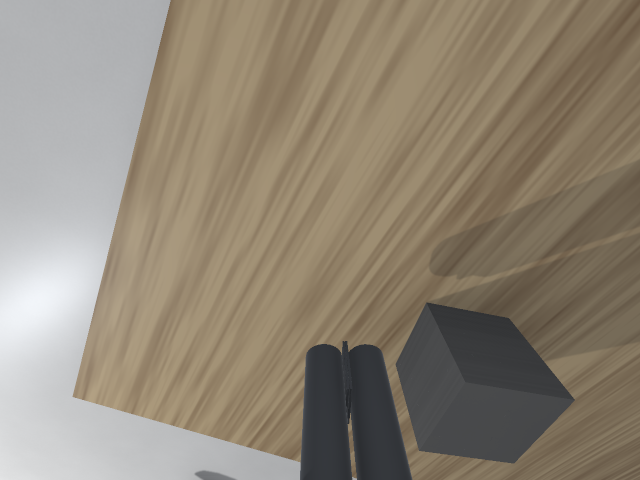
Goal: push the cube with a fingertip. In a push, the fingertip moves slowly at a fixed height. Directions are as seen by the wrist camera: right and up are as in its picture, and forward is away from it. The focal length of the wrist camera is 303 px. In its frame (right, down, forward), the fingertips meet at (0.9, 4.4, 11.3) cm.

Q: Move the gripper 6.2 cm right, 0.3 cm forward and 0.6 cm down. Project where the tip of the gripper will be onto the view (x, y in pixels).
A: (504, 370)

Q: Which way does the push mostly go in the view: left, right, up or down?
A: right

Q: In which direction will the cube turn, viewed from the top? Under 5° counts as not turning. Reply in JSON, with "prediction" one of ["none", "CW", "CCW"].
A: {"prediction": "CW"}
